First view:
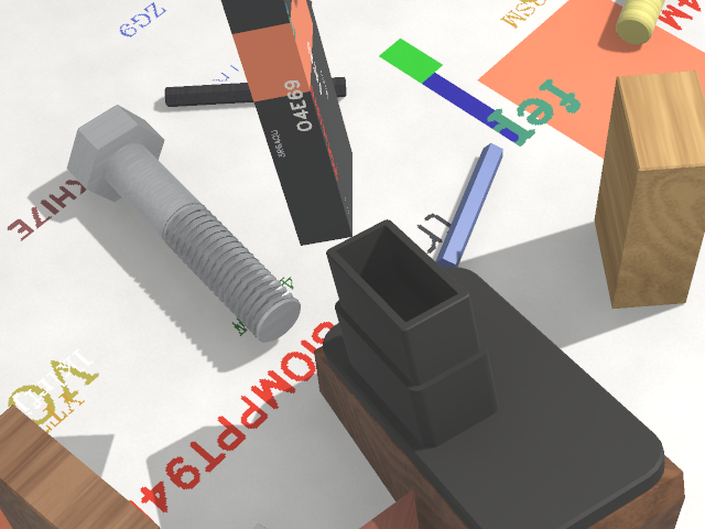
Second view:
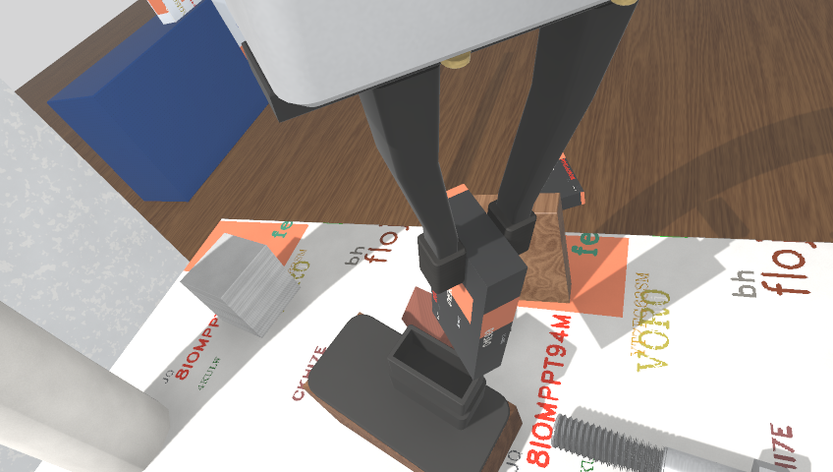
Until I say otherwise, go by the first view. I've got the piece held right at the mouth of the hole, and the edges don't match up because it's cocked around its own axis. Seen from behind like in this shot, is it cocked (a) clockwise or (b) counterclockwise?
a
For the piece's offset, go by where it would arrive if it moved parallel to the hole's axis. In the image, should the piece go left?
No
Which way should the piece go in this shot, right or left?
It should go right.
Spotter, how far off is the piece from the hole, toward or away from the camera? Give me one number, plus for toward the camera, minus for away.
-6.7 mm
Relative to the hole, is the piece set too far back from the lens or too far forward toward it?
Too far back from the lens, 6.7 mm.
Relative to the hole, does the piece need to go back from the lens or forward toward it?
Forward toward the lens, 6.7 mm.
